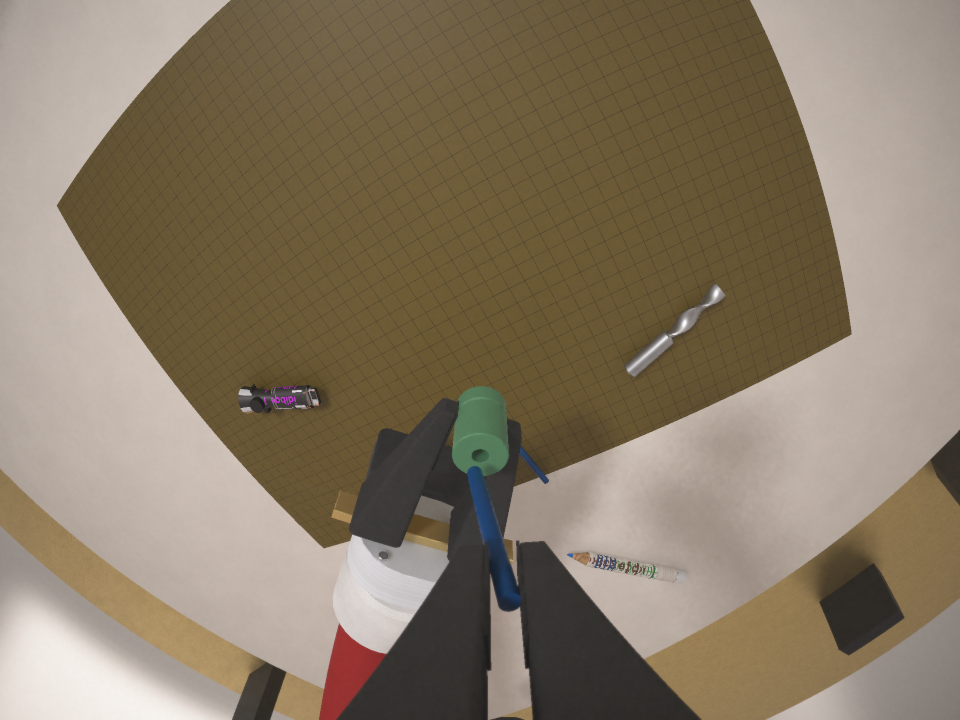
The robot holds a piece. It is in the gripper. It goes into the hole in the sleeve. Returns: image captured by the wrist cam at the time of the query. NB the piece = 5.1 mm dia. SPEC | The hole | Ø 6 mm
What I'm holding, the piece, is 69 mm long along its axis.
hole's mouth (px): (480, 456)
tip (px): (474, 473)
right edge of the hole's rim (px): (488, 456)
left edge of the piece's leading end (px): (467, 473)
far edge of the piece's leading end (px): (474, 479)
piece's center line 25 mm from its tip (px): (483, 507)
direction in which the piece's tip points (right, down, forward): [-0.11, -0.17, 0.98]
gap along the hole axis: 9 mm
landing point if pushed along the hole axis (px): (475, 455)
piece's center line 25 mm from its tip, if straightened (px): (472, 529)

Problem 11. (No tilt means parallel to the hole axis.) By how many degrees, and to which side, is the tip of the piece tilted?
7° to the left

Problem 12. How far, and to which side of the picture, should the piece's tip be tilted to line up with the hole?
7° to the right

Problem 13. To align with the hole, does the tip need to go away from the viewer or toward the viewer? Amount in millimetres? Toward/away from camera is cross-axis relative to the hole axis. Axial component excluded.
0 mm

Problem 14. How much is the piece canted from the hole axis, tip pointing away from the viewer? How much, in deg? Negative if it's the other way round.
19

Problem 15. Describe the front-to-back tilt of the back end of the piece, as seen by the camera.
Leaning toward the camera
